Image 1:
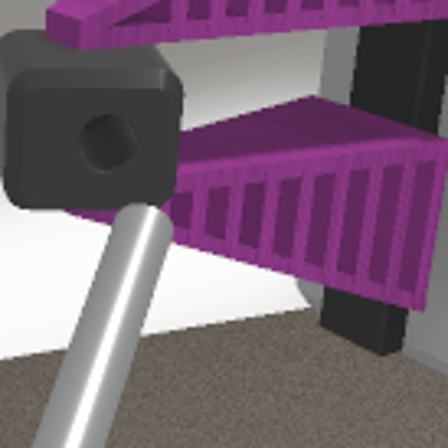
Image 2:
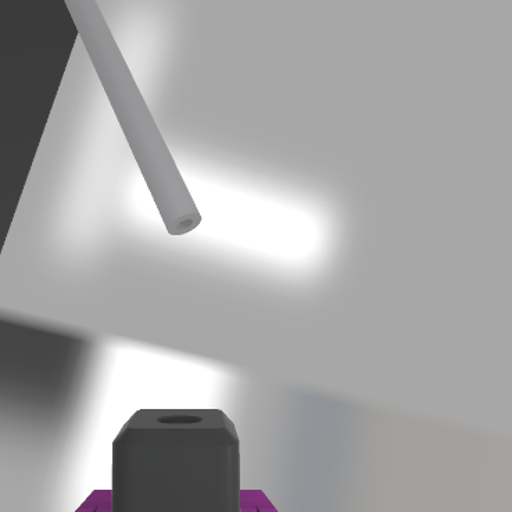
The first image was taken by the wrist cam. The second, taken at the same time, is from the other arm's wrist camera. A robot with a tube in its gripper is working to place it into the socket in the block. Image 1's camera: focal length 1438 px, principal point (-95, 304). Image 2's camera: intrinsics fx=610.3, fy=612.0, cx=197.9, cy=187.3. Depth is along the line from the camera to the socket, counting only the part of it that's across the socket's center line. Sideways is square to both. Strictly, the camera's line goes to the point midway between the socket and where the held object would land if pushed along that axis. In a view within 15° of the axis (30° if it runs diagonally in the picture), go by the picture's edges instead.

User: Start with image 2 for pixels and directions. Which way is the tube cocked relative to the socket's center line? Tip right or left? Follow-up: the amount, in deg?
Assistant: 22 degrees right
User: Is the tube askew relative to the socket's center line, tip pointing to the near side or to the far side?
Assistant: near side
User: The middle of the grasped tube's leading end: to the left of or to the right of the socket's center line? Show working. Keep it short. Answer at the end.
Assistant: Tip at (184, 224), socket at (179, 419)
Gap along the axis ≈ 30.9 mm
Pushed straight in, it lands at (183, 418)
Its miss has a component of 4.5 px right
Scale that way ≈ 6.34 px/mm
Offset = 4.5 / 6.34 = 0.7 mm
So: right
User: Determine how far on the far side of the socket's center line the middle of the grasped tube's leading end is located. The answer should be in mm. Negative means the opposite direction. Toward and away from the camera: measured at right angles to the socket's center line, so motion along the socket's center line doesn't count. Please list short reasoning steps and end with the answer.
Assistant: Image 2: tip at (184, 224), socket at (179, 419)
Image 1: tip at (144, 226), socket at (107, 143)
Let g be the gap along the axis, d the offset away from image 2's camera, and s the offset to the right in image 2
s ≈ 0.7 mm
In image 2 it looks 30.7 mm out along the axis: 0.99 g + 0.16 d = 30.7
In image 1 it looks -0.4 mm across the axis (right is positive): -0.89 d + 0.45 s = -0.4
Solving: g = 30.9 mm, d = 0.8 mm
So: 0.8
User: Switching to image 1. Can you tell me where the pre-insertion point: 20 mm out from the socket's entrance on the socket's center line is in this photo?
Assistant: (133, 197)
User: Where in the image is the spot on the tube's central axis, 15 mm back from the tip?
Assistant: (108, 328)
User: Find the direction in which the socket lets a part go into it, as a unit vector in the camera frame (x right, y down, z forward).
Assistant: [-0.02, -0.40, 0.91]
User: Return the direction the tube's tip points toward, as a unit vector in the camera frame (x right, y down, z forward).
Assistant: [0.33, -0.70, 0.63]
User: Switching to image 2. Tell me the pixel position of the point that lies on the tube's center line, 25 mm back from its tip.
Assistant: (135, 118)
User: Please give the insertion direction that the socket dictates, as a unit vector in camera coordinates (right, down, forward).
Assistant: [0.00, 0.98, -0.20]
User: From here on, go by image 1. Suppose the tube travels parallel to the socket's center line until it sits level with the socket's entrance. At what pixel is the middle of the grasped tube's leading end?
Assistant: (100, 138)
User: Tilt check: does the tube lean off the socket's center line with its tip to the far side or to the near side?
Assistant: near side
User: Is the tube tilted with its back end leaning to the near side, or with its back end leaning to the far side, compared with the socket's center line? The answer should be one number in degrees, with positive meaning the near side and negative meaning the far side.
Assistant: -12
